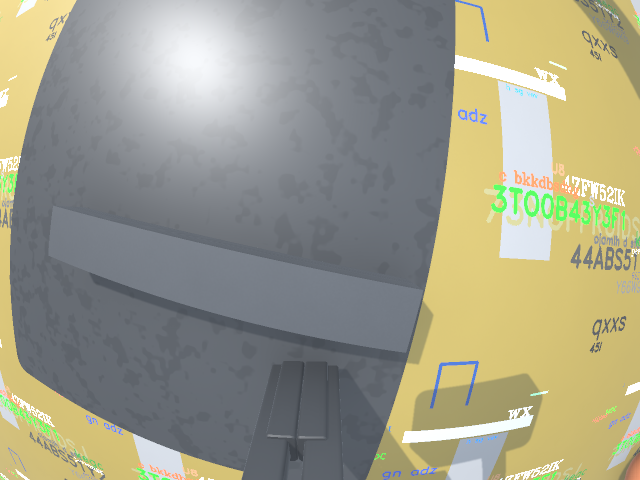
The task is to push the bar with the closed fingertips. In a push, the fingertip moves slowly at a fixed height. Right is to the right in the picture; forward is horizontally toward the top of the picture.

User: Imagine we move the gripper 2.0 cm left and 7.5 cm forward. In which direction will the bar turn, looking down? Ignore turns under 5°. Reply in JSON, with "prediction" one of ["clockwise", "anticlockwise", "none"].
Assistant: {"prediction": "anticlockwise"}

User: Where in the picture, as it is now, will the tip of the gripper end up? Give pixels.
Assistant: (255, 194)

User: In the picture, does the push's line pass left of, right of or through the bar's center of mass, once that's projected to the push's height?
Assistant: Right of it
